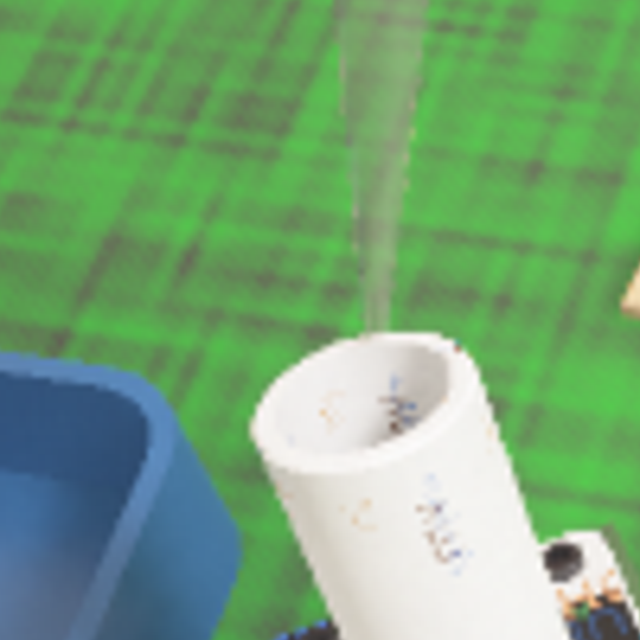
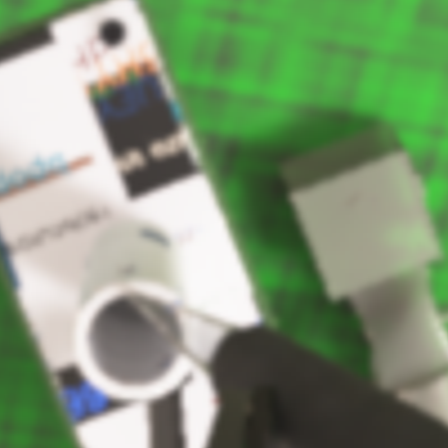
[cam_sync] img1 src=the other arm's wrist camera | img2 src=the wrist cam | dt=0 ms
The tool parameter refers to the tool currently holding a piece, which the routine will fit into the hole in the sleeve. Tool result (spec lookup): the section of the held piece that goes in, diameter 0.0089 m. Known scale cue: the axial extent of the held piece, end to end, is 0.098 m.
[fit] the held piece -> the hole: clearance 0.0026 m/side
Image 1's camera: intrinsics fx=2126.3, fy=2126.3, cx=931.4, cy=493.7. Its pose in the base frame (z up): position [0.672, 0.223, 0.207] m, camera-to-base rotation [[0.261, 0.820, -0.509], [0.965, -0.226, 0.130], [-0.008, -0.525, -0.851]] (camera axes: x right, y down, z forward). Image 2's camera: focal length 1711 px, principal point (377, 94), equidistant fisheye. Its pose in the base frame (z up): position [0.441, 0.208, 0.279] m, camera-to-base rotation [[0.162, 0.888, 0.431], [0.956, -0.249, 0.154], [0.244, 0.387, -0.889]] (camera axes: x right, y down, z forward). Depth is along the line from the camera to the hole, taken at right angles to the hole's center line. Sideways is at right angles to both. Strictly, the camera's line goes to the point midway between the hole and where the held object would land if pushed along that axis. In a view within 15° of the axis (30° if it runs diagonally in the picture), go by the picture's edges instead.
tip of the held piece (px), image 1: (375, 330)
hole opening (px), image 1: (363, 396)
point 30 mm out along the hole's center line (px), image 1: (229, 55)
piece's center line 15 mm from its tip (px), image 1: (378, 173)
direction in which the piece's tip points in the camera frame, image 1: [-0.18, 0.74, 0.64]
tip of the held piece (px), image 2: (132, 293)
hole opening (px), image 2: (134, 340)
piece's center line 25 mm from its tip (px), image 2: (192, 331)
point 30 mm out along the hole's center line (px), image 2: (133, 395)
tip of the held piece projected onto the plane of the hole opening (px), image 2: (132, 291)
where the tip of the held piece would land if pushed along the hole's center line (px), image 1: (379, 341)
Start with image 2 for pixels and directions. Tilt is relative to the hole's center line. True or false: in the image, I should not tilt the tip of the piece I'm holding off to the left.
True
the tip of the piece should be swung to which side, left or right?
right
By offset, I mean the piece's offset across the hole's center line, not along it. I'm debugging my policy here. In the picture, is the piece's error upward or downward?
Upward
